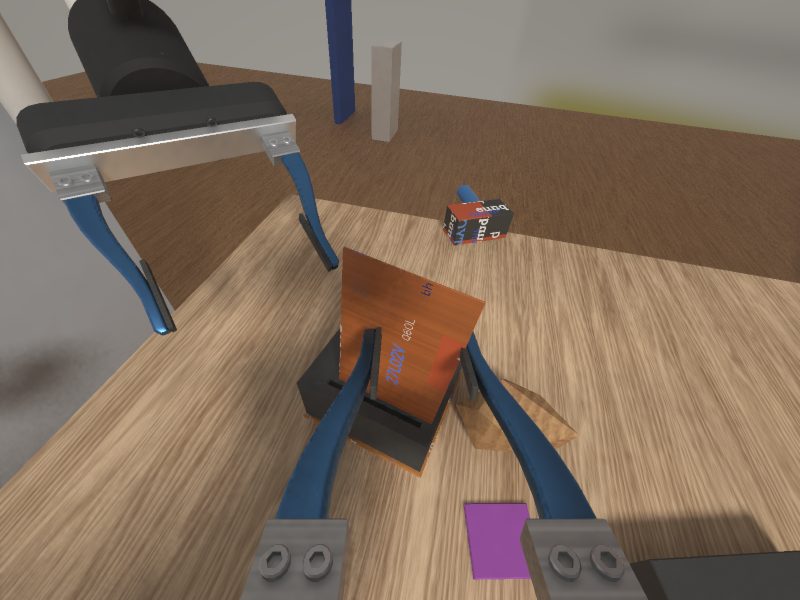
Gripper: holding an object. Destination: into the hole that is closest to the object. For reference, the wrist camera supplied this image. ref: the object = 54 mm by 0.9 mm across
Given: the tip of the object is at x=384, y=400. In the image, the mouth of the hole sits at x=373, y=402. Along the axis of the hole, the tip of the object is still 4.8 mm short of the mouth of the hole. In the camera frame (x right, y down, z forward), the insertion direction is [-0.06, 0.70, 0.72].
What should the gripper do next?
Swing the object's top 5° to the left and 2° toward the viewer, pivoting on its tip. Move the object 5.7 mm to the left and 1.3 mm away from the viewer. Then guide it straight in.

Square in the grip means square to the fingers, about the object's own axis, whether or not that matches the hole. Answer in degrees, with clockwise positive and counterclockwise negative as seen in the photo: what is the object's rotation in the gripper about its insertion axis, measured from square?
+24°

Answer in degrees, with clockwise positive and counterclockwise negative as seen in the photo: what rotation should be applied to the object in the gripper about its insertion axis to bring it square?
-24°
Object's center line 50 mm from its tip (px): x=397, y=339
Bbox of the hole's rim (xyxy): [327, 379, 422, 427]
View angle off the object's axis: 30°
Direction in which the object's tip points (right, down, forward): [-0.14, 0.72, 0.68]
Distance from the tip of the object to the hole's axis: 5.9 mm
